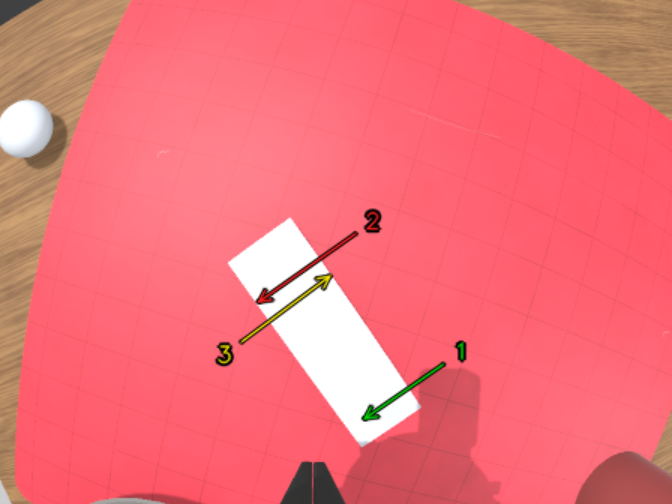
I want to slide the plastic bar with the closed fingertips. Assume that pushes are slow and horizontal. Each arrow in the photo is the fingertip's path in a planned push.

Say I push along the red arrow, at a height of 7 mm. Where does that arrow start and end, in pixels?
From [355, 233] to [258, 301]

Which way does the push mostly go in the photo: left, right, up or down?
left

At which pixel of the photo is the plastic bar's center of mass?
[327, 335]

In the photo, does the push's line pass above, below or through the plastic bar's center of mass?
Above it

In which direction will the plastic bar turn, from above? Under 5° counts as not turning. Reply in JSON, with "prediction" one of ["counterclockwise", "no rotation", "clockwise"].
{"prediction": "counterclockwise"}
